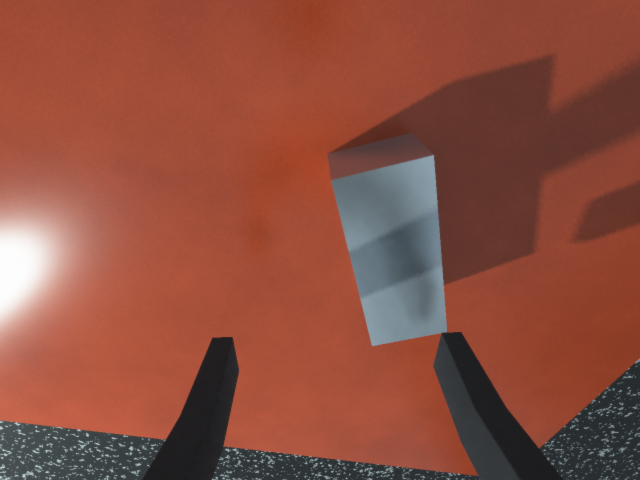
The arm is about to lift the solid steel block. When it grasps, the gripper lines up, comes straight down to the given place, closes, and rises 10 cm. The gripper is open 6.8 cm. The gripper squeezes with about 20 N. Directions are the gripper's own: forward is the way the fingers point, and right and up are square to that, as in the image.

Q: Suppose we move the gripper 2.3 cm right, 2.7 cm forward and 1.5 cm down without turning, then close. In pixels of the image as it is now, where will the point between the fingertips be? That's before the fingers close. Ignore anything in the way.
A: (385, 324)

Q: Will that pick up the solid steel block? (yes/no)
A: no

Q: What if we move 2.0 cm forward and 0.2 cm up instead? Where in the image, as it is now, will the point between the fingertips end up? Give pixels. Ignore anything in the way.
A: (333, 308)

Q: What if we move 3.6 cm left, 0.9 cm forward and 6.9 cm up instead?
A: (199, 141)
